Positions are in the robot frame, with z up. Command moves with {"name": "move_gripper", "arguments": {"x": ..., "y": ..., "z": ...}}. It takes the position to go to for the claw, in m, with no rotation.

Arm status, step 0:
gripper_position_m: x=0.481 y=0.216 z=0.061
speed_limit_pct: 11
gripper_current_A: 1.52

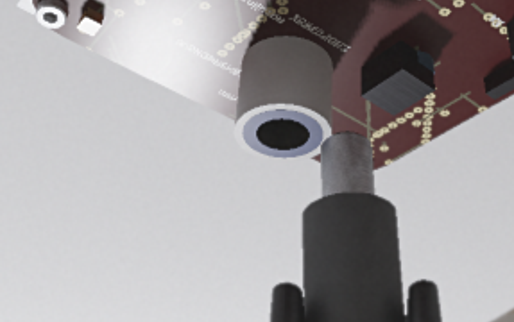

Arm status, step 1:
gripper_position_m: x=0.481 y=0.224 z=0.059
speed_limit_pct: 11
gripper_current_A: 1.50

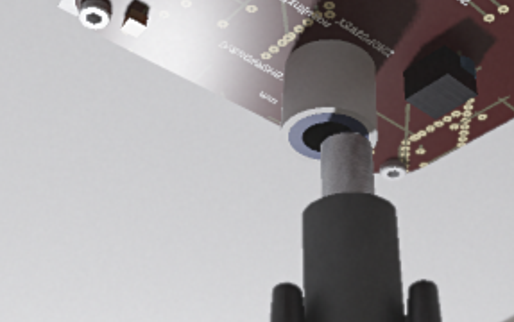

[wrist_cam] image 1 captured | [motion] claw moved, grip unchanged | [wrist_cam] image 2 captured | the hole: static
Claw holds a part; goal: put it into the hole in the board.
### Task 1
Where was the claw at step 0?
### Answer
x=0.481 y=0.216 z=0.061

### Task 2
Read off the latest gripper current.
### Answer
1.50 A

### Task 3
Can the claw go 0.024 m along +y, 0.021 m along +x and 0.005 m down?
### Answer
{"name": "move_gripper", "arguments": {"x": 0.502, "y": 0.248, "z": 0.054}}
